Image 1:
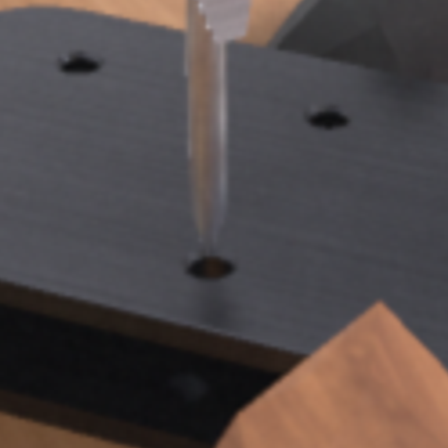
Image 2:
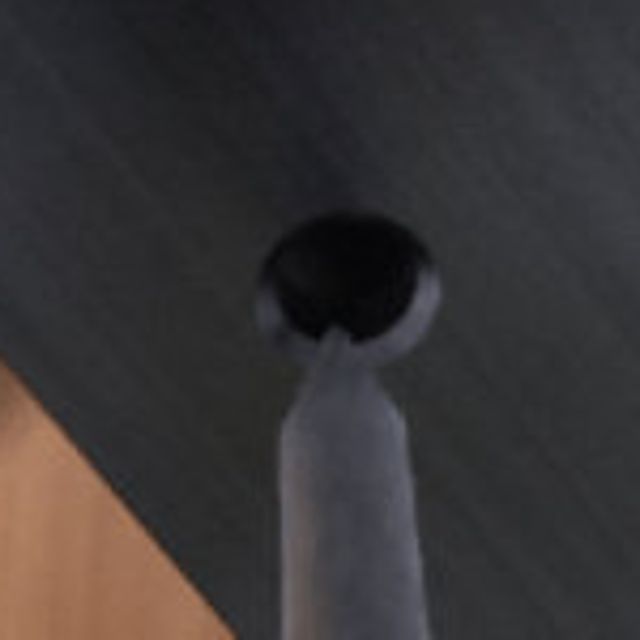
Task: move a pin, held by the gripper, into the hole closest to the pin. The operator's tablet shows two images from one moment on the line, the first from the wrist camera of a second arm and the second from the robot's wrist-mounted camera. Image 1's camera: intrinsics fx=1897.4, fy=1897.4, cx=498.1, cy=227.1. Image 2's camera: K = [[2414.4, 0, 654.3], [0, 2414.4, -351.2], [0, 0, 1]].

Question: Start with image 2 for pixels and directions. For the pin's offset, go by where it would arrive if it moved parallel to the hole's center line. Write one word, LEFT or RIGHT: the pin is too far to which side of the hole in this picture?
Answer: LEFT

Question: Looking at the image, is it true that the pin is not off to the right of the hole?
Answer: Yes

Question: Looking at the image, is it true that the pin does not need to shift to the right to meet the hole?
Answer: No

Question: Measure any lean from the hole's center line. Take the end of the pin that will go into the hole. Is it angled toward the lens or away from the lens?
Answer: Toward the lens

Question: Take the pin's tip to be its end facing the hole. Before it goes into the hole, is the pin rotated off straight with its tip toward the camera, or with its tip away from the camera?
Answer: It's rotated with its tip toward the camera.

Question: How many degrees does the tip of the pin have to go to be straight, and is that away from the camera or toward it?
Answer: 2°, away from the camera

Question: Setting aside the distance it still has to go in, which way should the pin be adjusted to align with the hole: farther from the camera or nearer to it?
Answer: Nearer
